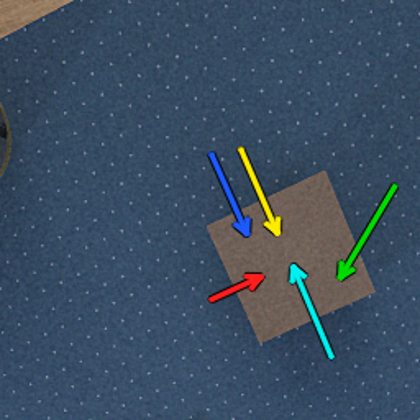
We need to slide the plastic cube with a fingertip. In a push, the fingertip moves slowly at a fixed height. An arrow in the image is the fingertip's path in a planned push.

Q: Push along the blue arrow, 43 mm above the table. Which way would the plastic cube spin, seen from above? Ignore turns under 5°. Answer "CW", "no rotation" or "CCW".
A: CCW
